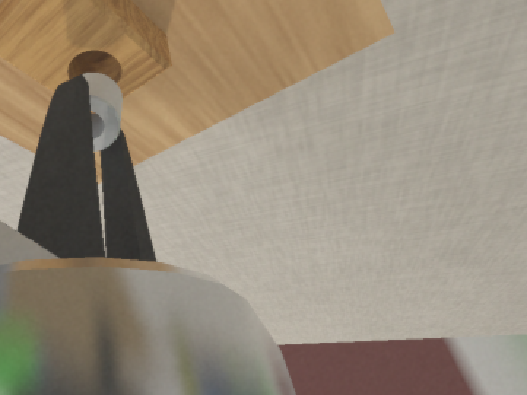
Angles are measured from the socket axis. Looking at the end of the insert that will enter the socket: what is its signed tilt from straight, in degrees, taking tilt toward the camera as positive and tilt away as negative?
-20.1°
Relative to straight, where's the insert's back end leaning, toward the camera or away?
It's leaning toward the camera.
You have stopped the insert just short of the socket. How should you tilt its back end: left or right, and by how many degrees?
Right, 5.3°
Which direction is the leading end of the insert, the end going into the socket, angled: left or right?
right
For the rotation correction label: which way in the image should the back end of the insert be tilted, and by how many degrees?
Right, 5.3°
